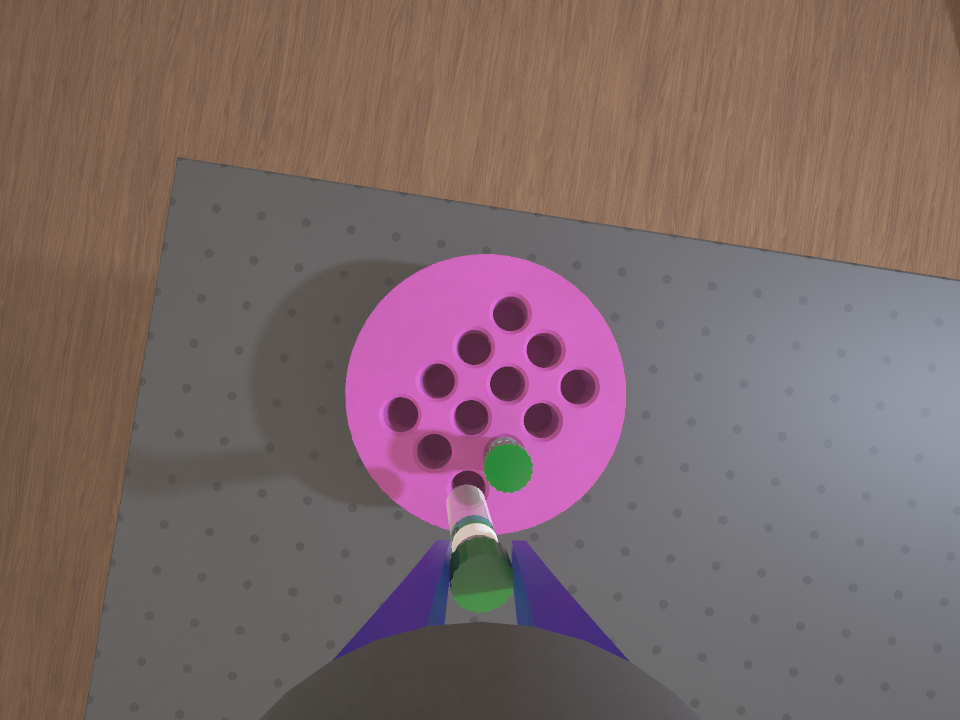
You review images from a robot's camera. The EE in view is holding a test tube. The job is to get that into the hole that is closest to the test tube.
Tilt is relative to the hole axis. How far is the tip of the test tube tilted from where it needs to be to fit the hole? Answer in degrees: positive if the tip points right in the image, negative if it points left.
-8°
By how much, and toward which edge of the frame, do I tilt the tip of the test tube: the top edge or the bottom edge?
11° toward the bottom edge
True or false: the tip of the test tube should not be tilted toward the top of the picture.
True
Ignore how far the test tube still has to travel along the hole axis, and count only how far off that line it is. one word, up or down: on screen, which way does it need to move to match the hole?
down
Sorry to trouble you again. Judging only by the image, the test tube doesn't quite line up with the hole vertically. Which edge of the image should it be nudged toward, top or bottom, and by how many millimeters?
Bottom, 1.5 mm
